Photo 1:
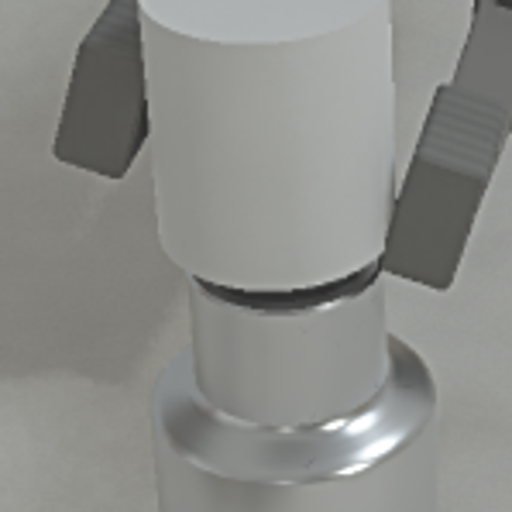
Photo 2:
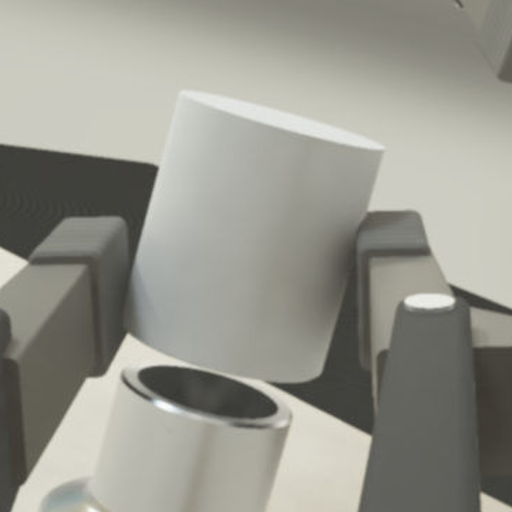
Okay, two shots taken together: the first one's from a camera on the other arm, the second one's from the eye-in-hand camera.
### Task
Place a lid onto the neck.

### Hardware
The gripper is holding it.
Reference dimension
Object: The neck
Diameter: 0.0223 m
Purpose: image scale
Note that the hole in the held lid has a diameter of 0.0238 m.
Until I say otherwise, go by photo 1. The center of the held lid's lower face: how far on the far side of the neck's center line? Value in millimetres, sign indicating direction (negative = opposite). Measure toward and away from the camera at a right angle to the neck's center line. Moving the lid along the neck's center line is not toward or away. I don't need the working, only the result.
-2.2

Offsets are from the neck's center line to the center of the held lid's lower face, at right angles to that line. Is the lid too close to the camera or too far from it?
Too close

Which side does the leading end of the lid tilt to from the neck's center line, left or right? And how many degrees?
0°
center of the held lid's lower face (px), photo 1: (277, 226)
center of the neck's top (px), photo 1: (284, 257)
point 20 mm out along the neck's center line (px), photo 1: (275, 101)
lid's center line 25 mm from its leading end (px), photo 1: (265, 25)
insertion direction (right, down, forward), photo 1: [0.05, 0.87, 0.50]
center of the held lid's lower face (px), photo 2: (221, 345)
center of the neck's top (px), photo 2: (208, 391)
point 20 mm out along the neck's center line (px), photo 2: (249, 239)
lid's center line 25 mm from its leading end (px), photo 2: (273, 156)
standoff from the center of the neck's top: 5.5 mm
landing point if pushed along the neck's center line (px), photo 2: (210, 386)
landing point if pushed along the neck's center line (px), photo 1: (280, 268)
